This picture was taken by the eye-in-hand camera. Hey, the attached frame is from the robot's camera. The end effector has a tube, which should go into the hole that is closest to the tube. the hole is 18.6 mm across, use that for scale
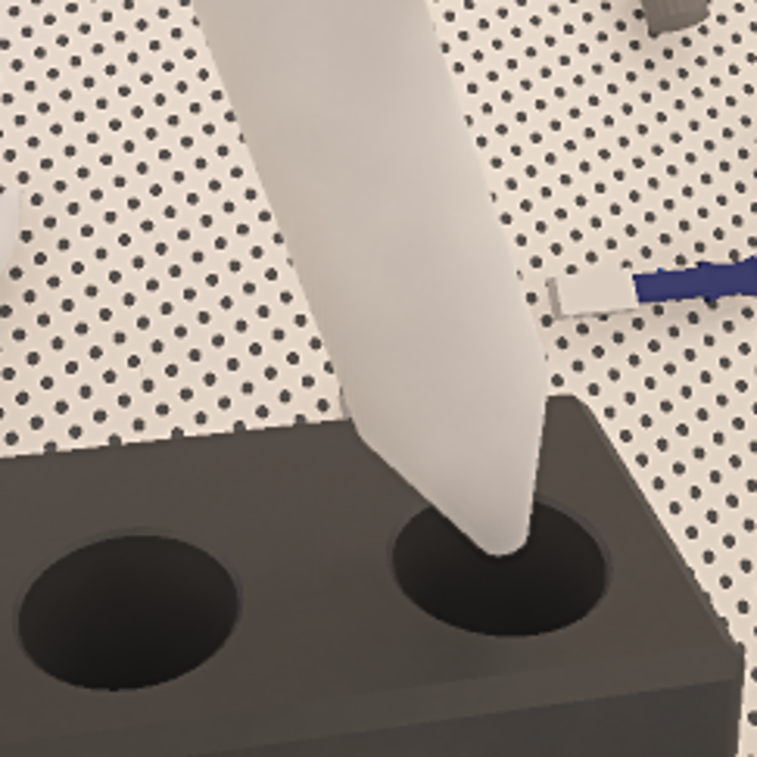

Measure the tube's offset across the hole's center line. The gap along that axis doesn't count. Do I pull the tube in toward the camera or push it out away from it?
Push it out away from the camera, 4.0 mm.
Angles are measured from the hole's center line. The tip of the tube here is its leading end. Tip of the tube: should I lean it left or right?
Left.
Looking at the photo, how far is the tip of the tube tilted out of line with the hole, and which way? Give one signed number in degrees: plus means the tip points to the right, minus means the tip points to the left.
18°
